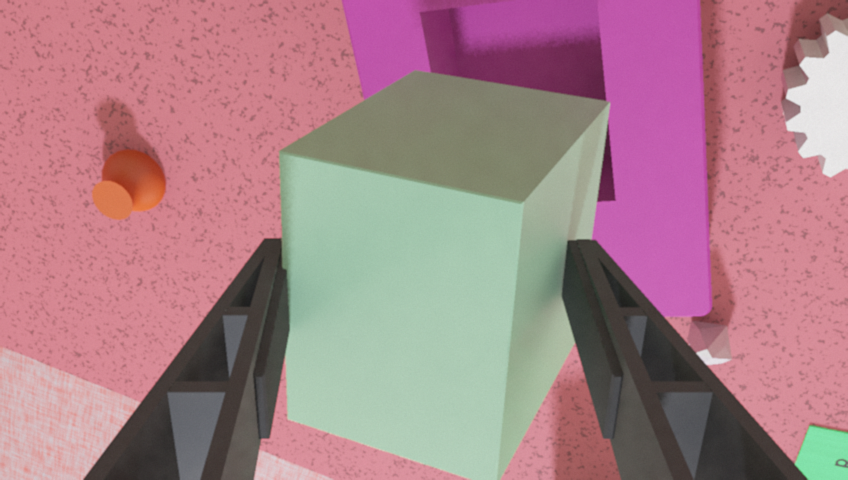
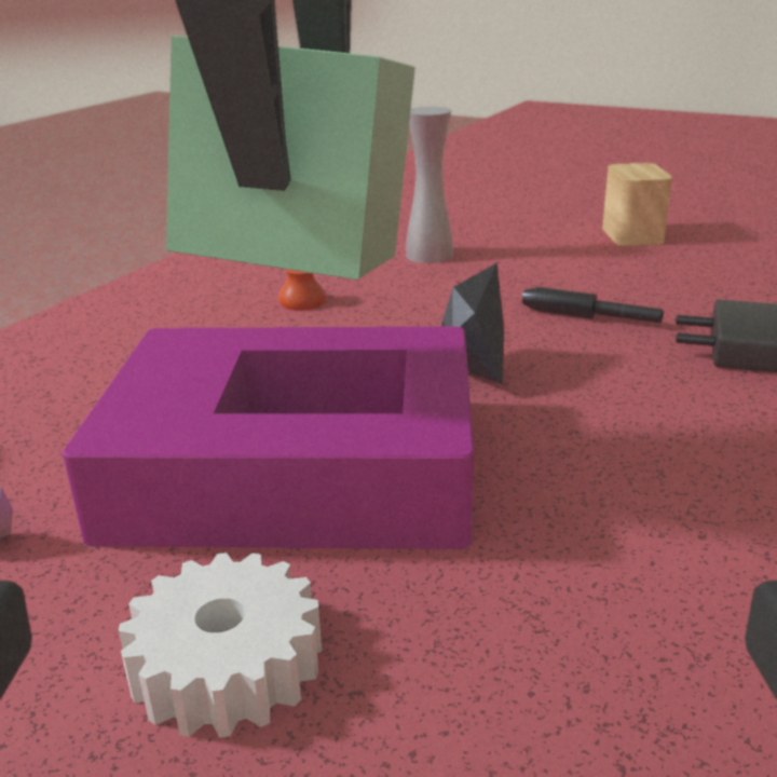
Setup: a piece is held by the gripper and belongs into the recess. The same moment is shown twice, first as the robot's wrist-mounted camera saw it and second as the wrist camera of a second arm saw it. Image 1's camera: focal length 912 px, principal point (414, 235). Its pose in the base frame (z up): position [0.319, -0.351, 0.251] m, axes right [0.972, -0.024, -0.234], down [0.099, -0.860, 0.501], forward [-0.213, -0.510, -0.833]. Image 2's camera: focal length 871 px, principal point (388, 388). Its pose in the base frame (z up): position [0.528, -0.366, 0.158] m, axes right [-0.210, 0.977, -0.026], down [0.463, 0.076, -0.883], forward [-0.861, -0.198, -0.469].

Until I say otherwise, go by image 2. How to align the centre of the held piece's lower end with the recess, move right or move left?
Right
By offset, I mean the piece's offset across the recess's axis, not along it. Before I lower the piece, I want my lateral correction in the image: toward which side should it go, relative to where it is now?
The right.
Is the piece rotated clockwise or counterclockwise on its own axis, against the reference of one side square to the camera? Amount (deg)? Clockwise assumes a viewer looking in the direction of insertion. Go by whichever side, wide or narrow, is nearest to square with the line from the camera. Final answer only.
19 degrees clockwise
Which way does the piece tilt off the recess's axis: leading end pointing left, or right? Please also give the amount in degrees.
8 degrees left
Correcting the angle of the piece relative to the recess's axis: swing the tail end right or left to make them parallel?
Left
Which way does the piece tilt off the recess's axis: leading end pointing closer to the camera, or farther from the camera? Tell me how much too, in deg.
8 degrees closer
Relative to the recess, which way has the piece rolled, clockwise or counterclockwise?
Clockwise
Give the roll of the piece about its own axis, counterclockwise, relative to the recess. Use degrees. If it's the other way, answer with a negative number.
-11
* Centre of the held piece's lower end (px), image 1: (499, 205)
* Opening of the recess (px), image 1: (520, 109)
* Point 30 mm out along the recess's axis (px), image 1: (502, 159)
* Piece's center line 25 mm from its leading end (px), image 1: (457, 251)
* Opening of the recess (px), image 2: (316, 379)
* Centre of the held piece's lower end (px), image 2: (287, 254)
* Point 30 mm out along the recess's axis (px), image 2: (309, 291)
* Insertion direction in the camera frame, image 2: [0.03, 0.88, 0.47]
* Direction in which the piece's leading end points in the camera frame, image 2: [-0.10, 0.94, 0.32]
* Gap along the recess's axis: 42.0 mm
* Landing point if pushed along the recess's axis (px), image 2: (297, 379)
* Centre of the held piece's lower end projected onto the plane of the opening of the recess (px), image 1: (524, 129)
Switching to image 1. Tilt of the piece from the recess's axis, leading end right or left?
Right
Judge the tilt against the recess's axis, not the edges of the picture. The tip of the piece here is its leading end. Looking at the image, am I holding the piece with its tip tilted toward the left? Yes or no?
No
